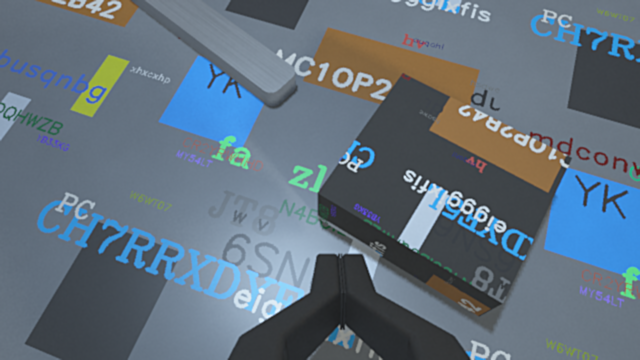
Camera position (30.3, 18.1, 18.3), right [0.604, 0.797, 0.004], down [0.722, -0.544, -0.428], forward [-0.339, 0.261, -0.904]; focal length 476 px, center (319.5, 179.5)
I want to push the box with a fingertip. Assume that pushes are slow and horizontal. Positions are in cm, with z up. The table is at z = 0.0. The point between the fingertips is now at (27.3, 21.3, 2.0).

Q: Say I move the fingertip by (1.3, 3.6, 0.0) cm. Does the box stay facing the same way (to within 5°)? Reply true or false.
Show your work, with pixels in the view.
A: The push goes from (339, 270) to (442, 239).
In the view, it goes mostly right.
The center of mass is at (439, 189). Projected to the push's height, it's at (443, 181).
The push's line passes below the center of mass.
Pushing right, below the center of mass, turns it counterclockwise.
Answer: false
